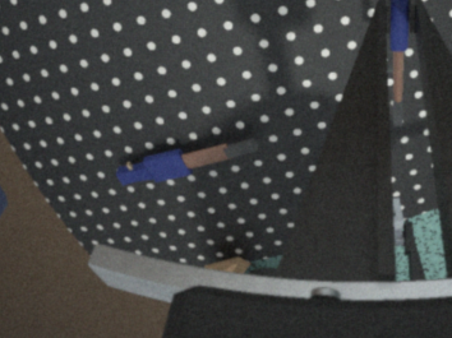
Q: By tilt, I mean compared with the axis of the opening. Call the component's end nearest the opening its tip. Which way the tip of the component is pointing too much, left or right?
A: It points too much to the right.
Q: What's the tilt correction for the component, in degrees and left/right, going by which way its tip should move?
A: 2.9° left
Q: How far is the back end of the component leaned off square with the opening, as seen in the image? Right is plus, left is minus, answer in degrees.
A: -2.9°
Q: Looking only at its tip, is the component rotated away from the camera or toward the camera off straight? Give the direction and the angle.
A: Away from the camera, 2.8°
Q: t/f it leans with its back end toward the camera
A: true
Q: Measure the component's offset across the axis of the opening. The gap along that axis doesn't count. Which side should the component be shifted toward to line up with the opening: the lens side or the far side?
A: the lens side
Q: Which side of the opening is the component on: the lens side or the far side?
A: the far side
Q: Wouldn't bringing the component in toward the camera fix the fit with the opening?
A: Yes
